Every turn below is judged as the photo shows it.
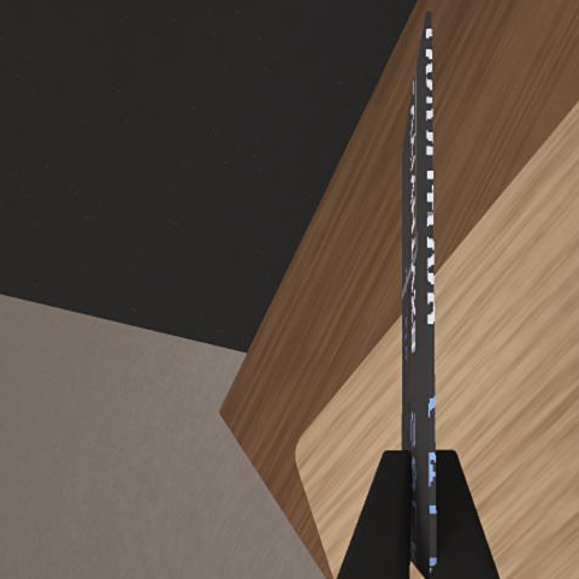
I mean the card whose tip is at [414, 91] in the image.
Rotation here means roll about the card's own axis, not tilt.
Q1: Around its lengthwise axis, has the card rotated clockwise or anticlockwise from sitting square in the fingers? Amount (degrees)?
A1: Clockwise, 5.9°
